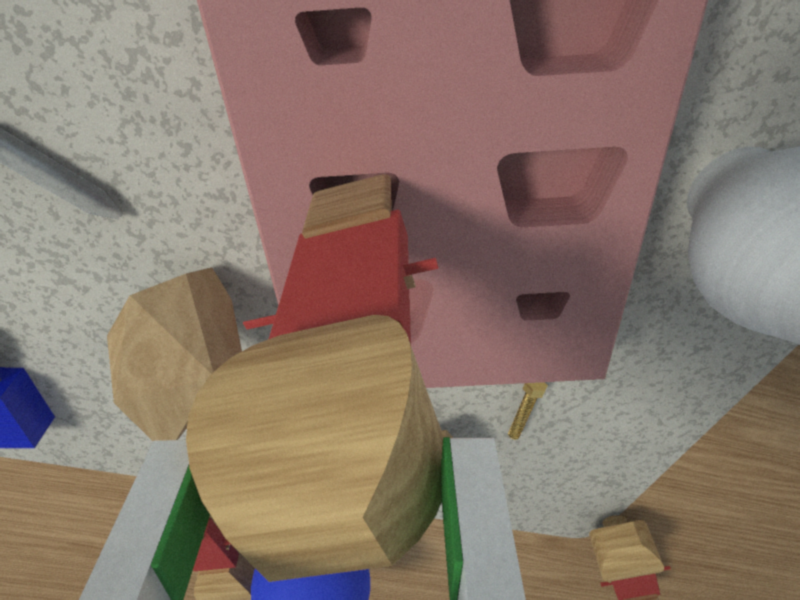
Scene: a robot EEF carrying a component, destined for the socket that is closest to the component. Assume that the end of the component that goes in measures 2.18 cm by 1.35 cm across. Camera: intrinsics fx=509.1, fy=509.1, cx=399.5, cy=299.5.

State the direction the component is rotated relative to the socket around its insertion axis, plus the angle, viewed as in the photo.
counterclockwise, 12°

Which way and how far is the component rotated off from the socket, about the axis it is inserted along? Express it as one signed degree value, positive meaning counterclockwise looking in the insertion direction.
+12°
